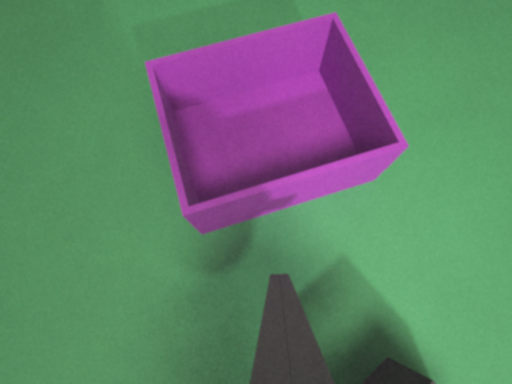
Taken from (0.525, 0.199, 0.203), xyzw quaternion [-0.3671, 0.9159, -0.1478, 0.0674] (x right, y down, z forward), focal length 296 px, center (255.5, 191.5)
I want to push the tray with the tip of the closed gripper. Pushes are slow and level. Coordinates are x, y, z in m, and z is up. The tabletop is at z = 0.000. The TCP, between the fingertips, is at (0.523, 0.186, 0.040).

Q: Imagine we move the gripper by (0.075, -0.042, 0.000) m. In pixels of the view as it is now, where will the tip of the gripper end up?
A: (236, 138)

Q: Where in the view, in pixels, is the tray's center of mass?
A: (267, 130)

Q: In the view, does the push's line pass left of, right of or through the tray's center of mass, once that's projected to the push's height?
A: Left of it

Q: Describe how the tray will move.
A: It slides, and turns clockwise by about 20° (seen from above).

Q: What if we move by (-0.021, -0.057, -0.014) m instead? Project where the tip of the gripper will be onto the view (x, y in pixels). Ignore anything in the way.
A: (367, 230)

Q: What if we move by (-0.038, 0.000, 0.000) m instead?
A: (335, 330)
